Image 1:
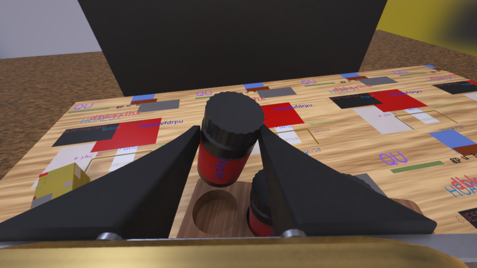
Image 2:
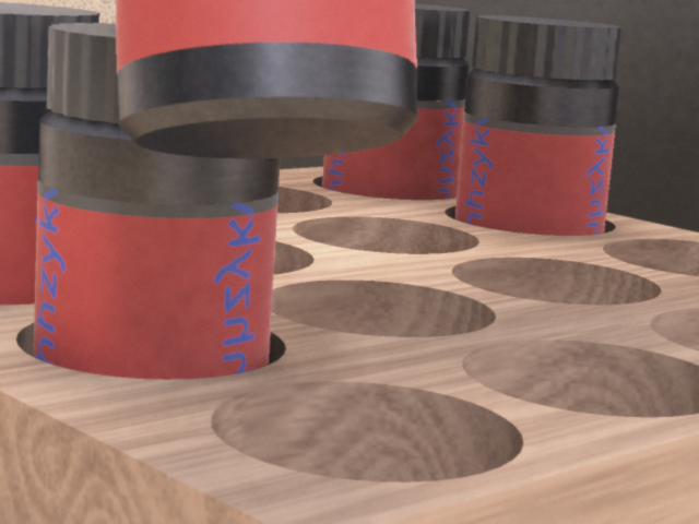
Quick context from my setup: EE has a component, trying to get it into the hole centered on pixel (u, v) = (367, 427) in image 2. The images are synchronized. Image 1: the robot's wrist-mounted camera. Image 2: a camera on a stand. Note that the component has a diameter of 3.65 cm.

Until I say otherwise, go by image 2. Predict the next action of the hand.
Tilt the component's rear end 6 degrees right and 16 degrees to the near side, pivoting on its bottom. Move the component 14.9 mm right and 9.5 mm to the far side. Then guide it straight in.
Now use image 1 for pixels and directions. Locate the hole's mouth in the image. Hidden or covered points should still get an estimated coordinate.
(215, 209)
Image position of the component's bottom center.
(219, 167)
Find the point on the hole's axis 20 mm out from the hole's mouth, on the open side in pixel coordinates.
(213, 198)
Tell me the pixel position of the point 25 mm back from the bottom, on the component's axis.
(224, 151)
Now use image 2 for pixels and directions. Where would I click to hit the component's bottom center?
(269, 139)
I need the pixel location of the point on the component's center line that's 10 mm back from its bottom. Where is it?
(267, 59)
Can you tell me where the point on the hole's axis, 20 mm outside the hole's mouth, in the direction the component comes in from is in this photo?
(378, 281)
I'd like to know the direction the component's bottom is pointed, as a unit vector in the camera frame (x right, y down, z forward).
[0.03, 1.00, -0.07]
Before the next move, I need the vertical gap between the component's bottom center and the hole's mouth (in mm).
39.0
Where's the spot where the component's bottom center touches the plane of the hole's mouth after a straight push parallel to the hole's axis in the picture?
(251, 442)
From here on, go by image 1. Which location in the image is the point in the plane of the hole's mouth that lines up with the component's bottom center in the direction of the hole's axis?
(223, 193)
